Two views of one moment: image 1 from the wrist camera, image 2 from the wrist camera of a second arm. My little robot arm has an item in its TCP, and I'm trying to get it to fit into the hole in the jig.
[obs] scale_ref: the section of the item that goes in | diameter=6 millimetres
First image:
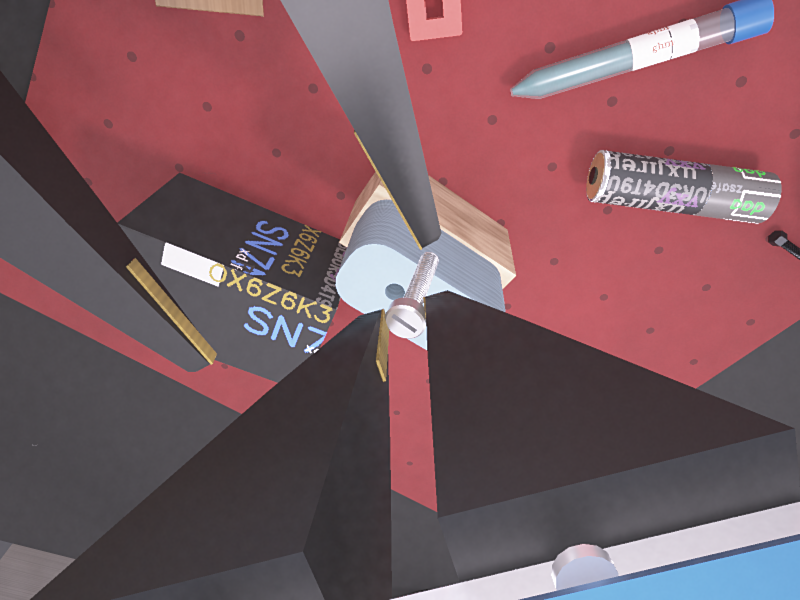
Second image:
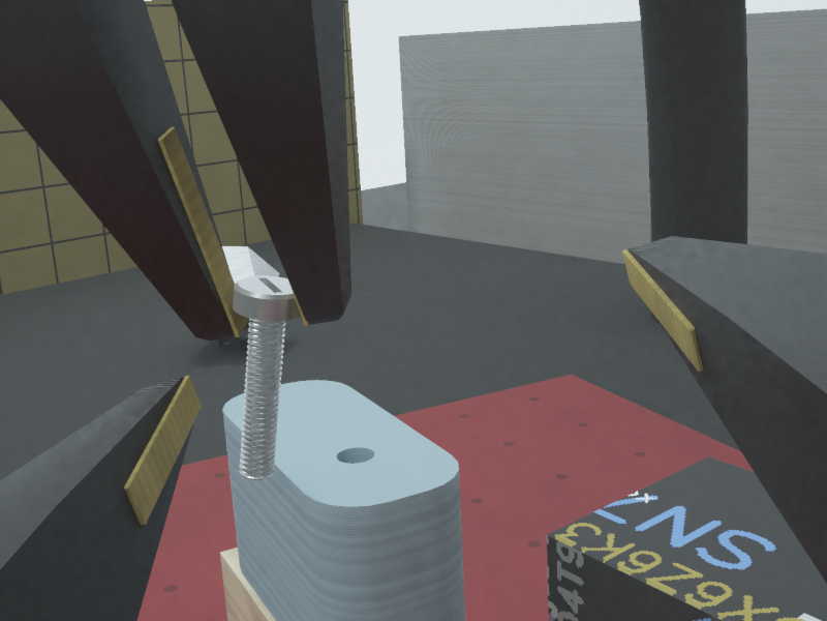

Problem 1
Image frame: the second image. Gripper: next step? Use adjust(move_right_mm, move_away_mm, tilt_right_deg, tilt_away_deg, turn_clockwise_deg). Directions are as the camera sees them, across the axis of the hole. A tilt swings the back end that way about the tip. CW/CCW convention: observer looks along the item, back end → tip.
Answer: adjust(17.2, 4.2, -9, 4, 0)
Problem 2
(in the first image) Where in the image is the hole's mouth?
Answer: (394, 292)
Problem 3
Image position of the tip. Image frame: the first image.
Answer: (429, 259)
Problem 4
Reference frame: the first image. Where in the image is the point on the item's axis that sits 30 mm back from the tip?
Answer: (407, 316)
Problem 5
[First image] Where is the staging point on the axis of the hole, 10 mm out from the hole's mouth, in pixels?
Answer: (391, 309)
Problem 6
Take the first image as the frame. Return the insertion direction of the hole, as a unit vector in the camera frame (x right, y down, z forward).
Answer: [0.08, -0.55, 0.83]
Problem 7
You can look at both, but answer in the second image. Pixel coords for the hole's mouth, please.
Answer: (355, 455)
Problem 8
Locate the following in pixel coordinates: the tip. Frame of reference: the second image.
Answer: (256, 472)
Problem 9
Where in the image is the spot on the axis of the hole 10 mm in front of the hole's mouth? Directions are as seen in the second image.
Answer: (351, 401)
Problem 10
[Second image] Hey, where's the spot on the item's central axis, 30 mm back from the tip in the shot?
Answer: (268, 304)
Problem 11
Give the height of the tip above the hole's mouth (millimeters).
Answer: 0.6 mm
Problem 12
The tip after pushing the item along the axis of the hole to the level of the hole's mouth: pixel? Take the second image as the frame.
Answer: (256, 475)
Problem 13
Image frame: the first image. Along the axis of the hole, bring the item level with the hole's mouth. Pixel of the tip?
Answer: (429, 258)
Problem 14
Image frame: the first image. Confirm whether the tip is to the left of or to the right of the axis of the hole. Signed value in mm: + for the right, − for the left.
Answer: 10.0
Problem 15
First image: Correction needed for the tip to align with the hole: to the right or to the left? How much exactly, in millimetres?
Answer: left, 10.0 mm
